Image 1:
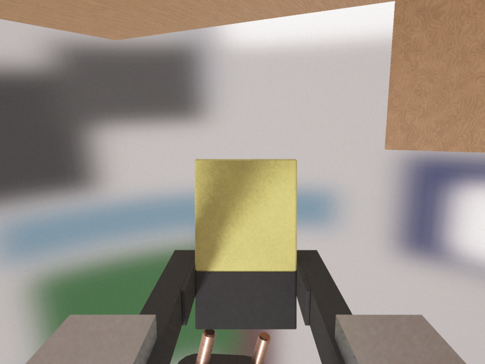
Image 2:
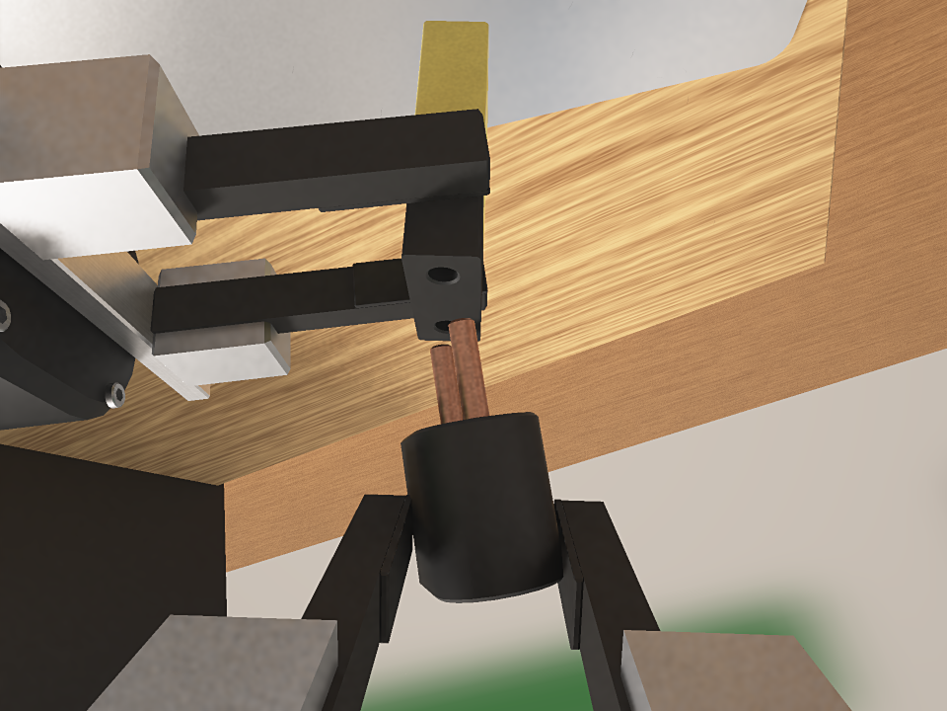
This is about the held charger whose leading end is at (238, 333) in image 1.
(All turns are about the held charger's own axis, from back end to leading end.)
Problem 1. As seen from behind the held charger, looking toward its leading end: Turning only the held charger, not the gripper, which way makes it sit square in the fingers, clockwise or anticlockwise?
Anticlockwise

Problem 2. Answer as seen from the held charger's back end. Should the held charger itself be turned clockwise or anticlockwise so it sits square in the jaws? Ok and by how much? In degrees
14° anticlockwise
